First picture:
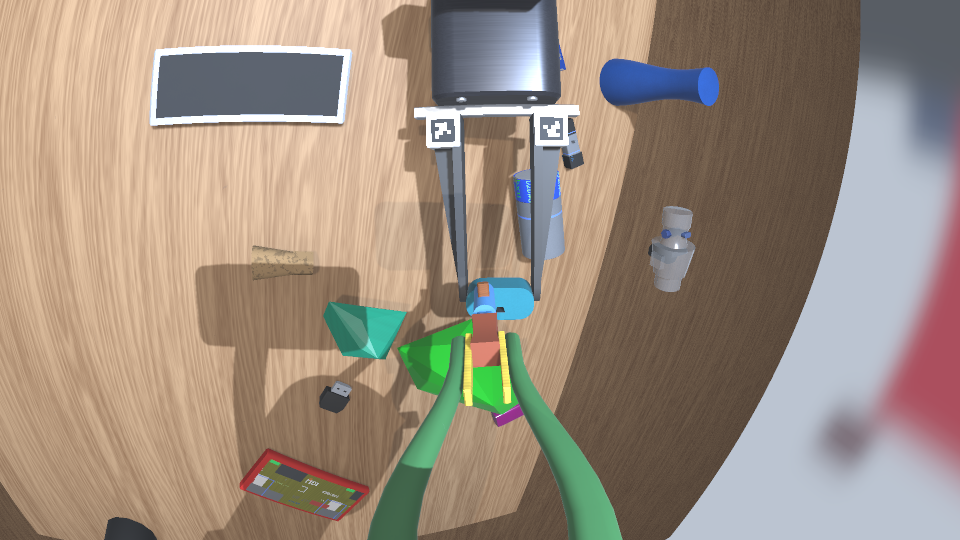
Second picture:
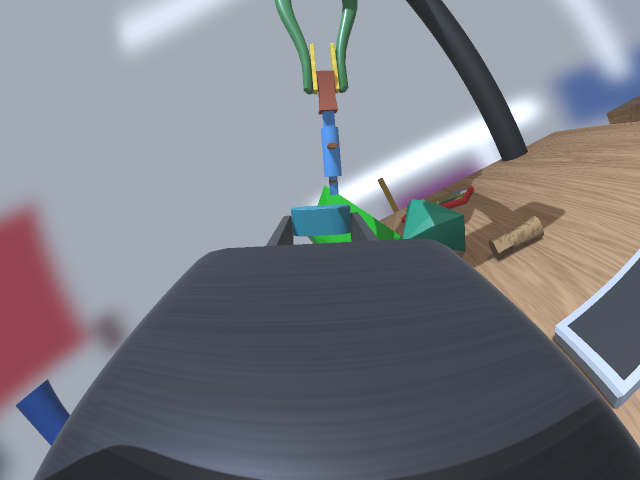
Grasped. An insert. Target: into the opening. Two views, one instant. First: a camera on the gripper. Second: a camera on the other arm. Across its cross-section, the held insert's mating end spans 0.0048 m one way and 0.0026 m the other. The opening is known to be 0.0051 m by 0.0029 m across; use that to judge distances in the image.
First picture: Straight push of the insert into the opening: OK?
No. Twist the insert 3 degrees clockwise, as seen from its rear end. Shift the insert 0.9 cm right and 1.8 cm away from the camera. Then slide it straight in.
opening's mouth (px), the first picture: (500, 309)
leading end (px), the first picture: (483, 283)
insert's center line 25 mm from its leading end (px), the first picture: (484, 303)
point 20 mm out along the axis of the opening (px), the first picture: (500, 326)
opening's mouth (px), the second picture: (320, 206)
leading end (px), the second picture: (334, 194)
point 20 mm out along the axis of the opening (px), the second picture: (318, 174)
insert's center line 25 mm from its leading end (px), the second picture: (331, 149)
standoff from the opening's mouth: 0.8 cm
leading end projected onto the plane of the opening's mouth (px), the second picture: (335, 209)
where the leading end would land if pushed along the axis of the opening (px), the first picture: (484, 278)
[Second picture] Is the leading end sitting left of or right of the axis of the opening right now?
right
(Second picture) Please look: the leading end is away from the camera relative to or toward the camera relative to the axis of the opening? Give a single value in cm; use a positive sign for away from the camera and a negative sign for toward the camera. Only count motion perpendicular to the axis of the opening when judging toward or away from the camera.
-1.8
